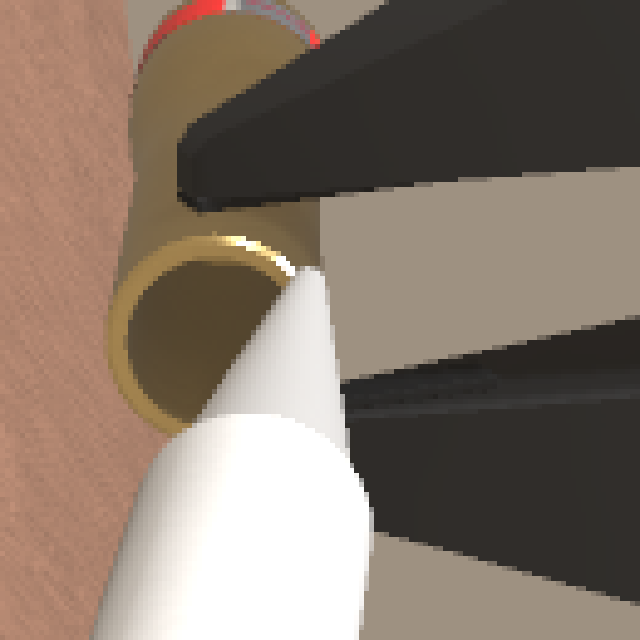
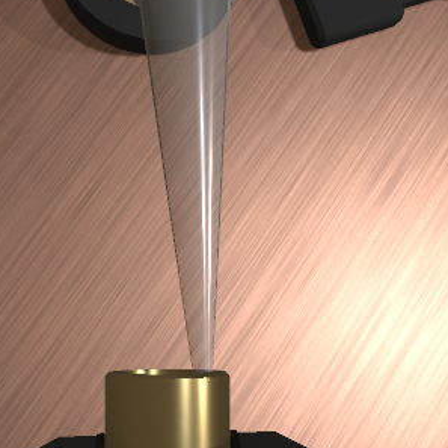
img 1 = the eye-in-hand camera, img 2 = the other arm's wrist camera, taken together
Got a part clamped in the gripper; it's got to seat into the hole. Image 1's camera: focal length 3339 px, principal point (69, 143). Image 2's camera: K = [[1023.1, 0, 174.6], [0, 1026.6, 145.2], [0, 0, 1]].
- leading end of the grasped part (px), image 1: (308, 283)
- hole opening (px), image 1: (214, 343)
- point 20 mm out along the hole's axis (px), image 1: (207, 435)
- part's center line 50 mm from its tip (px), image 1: (241, 573)
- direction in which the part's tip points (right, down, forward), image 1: [0.14, -0.25, 0.96]
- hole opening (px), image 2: (167, 371)
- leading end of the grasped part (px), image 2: (202, 372)
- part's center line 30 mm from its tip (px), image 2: (190, 106)
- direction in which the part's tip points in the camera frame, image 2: [0.04, 0.97, -0.24]
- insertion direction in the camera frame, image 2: [0.01, 0.99, -0.17]
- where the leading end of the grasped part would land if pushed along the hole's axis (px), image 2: (202, 374)
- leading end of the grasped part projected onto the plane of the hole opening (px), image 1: (308, 282)

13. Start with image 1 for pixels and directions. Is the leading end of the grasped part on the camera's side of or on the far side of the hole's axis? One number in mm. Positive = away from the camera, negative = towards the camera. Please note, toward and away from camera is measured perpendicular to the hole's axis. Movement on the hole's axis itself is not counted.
-4.3

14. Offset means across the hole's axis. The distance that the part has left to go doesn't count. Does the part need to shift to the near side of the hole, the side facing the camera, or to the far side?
far

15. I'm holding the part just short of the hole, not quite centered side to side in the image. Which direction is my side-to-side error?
Rightward.

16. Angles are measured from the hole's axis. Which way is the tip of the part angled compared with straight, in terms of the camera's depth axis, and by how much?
Toward the camera, 2°

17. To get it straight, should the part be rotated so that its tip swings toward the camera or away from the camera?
Away from the camera

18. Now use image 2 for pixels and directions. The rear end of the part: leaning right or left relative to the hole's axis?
left

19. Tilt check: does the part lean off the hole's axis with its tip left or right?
right

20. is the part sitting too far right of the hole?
yes

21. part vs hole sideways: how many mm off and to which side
4.0 mm, right
